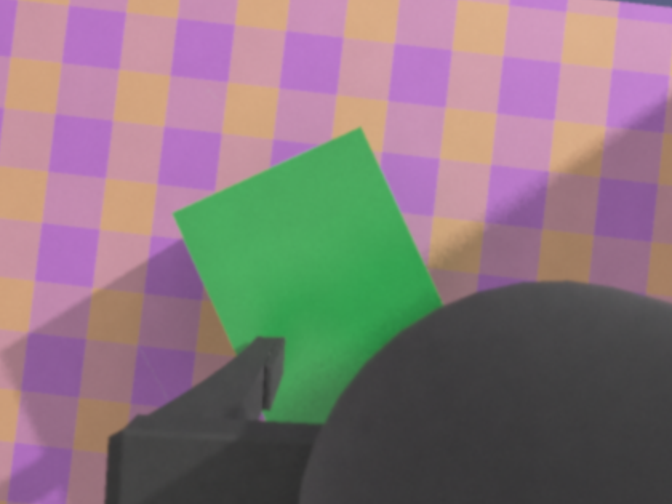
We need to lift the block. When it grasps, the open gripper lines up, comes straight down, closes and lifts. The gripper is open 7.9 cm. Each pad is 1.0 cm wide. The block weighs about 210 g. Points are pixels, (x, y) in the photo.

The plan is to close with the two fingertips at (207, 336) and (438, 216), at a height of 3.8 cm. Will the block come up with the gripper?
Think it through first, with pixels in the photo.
Way in: clear.
The fingers overlap it by 2.6 cm from their tips.
Width at the pads: 5.3 cm
Once gripped, the pads press on it head-on.
Weight: about 210 g
Center of mass: (325, 276), 0.2 cm horizontally from the middle of where it's gripped
The pads can hold that.
Answer: Yes
